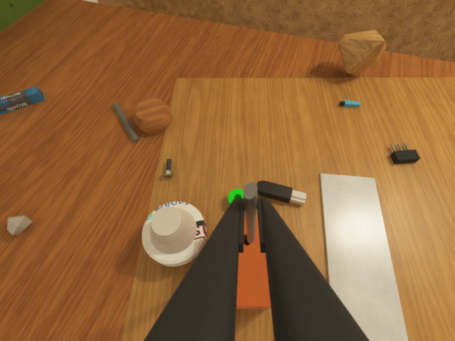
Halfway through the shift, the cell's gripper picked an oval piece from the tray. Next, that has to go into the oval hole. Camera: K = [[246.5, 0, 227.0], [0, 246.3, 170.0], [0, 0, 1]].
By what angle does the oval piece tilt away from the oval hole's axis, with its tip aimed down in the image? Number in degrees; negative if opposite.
-1

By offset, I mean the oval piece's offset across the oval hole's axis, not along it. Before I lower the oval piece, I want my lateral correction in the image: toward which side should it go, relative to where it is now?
The left.

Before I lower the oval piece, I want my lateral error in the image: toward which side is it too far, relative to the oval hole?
The right.

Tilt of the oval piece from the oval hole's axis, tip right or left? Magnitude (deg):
right, 3 degrees

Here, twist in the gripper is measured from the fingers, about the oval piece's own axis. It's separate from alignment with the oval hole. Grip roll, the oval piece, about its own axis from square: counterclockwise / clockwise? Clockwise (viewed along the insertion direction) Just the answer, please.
clockwise

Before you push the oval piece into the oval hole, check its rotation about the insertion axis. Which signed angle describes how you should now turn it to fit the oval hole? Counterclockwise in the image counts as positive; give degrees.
+22°

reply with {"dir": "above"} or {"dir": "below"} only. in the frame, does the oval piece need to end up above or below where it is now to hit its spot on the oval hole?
{"dir": "above"}

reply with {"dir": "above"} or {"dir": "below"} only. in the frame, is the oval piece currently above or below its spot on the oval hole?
{"dir": "below"}

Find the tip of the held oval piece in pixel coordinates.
(251, 237)

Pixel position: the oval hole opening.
(246, 239)

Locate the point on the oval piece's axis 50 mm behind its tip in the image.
(250, 212)

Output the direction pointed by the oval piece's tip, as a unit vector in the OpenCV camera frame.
[0.09, 0.49, 0.86]

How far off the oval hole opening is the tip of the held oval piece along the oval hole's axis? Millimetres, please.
Can't tell exactly at this size: probably 7 to 27 mm. A closer look would help.

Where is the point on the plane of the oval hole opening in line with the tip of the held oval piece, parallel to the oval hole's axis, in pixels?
(250, 243)

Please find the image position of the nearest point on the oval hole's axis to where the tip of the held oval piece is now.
(247, 233)

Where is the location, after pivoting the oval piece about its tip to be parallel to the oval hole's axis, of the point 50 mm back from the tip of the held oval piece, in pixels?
(256, 211)
